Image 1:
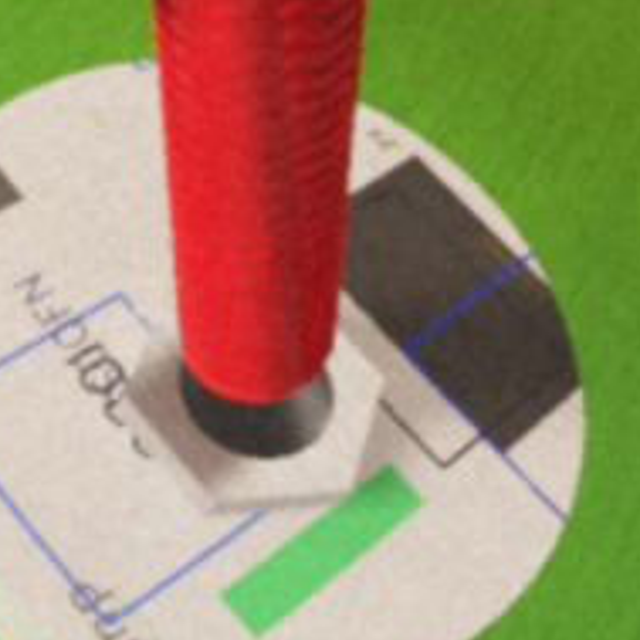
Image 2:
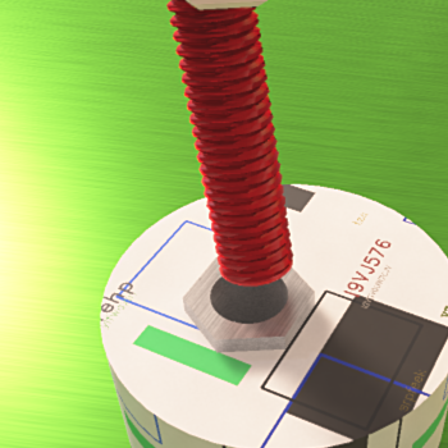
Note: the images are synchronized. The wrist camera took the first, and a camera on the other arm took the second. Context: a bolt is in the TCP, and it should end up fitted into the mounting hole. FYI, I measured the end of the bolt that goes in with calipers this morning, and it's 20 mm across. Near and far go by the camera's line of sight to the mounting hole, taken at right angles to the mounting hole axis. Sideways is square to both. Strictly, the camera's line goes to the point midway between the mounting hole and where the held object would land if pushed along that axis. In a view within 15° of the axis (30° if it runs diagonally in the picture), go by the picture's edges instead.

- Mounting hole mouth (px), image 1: (257, 387)
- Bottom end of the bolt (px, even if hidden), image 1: (257, 335)
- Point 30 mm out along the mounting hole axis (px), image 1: (327, 260)
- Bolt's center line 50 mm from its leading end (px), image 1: (258, 74)
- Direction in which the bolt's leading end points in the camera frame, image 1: [-0.06, 0.68, 0.73]
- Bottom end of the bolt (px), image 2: (257, 267)
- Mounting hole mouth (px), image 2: (249, 294)
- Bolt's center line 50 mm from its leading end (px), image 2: (225, 82)
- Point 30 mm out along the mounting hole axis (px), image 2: (243, 209)
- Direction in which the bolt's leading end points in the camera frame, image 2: [0.09, 0.83, 0.56]
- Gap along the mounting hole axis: 7 mm
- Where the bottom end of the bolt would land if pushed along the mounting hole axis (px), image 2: (258, 286)
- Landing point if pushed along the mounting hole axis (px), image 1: (242, 363)
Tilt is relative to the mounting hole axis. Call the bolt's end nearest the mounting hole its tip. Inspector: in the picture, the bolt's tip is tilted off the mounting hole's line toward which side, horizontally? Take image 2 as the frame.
Right
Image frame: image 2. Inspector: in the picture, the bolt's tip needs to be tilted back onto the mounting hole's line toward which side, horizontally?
Left
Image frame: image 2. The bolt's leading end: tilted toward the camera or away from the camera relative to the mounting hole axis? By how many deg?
Toward, 14 degrees
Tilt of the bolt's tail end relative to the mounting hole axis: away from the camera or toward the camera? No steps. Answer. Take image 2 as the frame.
Away
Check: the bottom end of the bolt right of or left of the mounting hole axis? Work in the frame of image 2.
Right
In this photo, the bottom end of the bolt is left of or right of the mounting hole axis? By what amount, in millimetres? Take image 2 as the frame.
Right, 3 mm
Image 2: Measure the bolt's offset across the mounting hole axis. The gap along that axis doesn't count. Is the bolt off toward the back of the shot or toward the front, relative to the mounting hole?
Toward the back
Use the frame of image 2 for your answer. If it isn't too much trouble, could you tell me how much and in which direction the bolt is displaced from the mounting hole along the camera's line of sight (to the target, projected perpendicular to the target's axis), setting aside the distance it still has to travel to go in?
3 mm away from the camera
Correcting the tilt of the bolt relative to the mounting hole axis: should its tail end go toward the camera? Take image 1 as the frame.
No
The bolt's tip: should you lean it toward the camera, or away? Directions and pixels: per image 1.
toward
